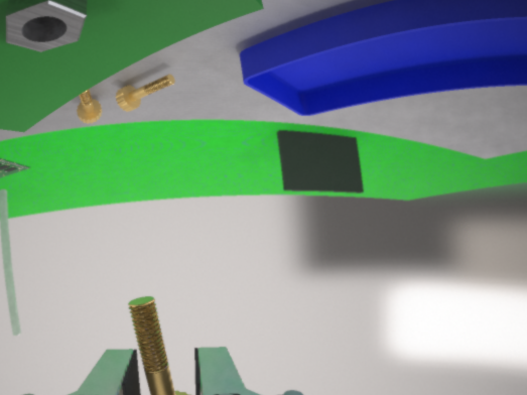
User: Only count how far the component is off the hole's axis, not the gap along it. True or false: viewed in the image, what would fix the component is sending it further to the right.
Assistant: False
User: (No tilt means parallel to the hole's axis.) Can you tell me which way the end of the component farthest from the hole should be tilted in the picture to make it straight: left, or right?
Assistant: Left
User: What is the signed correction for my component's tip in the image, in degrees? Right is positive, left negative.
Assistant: 7°
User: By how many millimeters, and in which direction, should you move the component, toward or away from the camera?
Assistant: 41 mm toward the camera
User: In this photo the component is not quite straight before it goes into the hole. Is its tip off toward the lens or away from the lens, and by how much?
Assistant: Toward the lens, 9°
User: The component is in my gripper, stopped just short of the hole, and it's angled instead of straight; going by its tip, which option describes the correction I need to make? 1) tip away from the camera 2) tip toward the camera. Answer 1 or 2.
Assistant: 1
